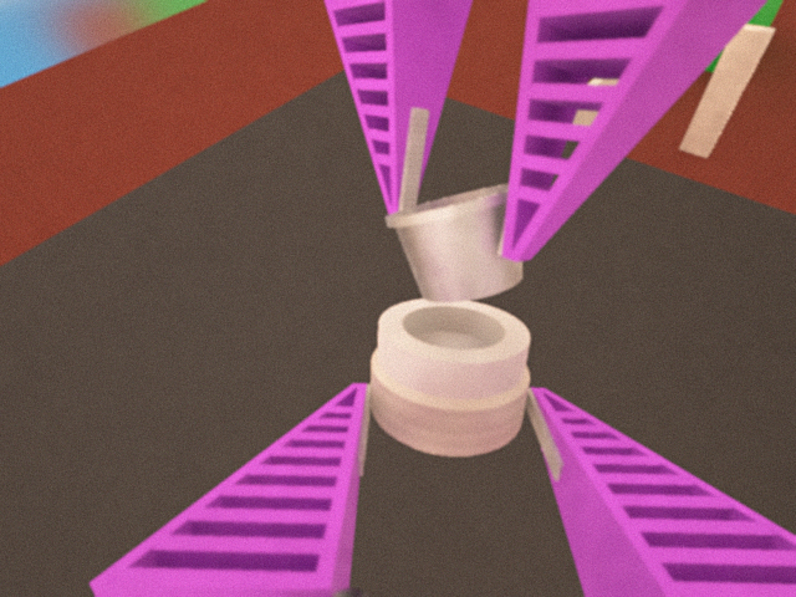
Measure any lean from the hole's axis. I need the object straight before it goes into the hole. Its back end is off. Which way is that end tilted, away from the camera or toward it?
Away from the camera.
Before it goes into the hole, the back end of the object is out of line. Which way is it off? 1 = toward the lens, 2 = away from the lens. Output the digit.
2
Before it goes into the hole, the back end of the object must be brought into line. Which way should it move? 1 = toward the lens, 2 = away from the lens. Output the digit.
1
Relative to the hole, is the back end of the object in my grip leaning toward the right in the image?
No
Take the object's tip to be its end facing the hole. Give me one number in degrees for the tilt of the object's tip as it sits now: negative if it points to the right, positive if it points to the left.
-17°
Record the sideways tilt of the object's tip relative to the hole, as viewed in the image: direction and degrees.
Right, 17°
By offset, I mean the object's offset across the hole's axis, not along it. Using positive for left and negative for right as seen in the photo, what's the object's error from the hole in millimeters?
-3.1 mm
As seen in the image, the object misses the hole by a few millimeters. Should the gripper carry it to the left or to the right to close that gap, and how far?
To the left, 3.1 mm
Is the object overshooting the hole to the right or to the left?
right
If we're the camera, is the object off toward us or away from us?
toward us
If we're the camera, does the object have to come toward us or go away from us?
away from us
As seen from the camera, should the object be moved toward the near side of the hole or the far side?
far
